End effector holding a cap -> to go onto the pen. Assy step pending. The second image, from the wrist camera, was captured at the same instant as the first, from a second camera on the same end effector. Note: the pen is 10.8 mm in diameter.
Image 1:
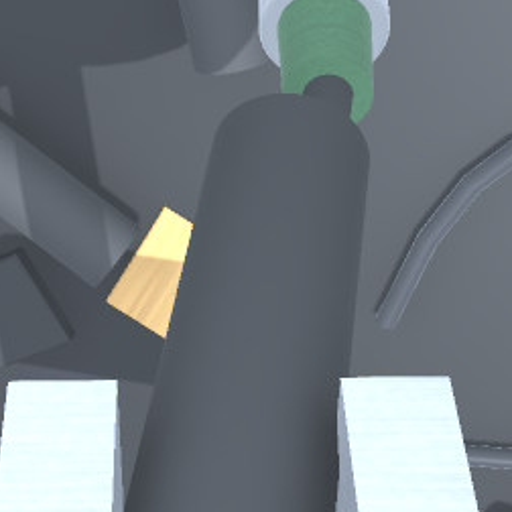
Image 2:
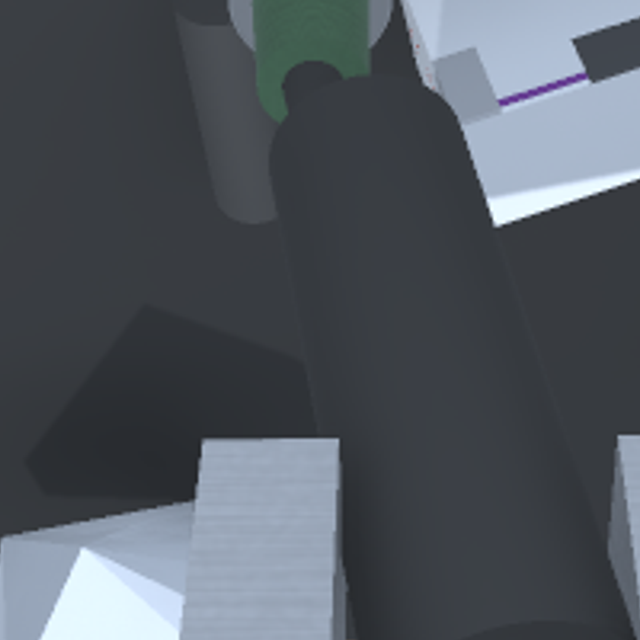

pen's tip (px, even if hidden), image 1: (330, 144)
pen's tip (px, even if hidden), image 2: (315, 146)
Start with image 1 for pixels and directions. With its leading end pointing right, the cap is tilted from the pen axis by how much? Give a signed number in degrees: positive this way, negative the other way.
7
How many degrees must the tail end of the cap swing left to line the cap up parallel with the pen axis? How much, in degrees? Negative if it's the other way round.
-7
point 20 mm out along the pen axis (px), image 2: (320, 310)
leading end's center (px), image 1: (290, 156)
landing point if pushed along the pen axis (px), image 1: (290, 145)
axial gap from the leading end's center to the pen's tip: 1.8 mm
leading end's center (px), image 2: (366, 154)
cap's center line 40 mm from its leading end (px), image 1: (238, 461)
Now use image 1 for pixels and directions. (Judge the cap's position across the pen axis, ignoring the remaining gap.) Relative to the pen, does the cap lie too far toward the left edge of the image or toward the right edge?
It lies too far toward the left edge.
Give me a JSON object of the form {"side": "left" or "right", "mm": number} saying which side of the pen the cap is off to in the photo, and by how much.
{"side": "left", "mm": 4.1}
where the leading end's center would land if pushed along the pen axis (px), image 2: (365, 141)
